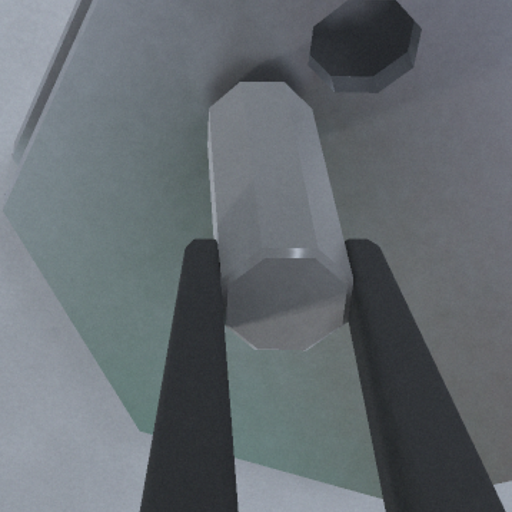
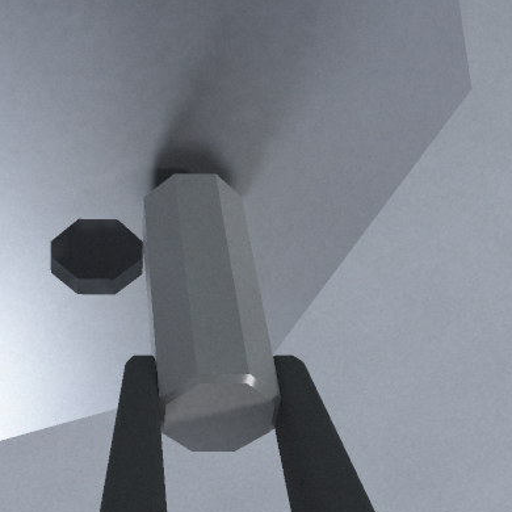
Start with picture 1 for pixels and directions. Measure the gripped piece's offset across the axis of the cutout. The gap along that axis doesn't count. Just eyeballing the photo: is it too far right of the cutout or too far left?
It's too far left.

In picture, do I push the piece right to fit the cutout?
Yes

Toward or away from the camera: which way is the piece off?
Away from the camera

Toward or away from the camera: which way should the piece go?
Toward the camera

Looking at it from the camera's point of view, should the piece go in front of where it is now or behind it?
front

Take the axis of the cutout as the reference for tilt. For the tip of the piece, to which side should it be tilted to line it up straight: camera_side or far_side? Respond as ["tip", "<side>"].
["tip", "camera_side"]

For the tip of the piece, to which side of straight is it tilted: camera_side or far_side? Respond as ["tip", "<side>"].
["tip", "far_side"]
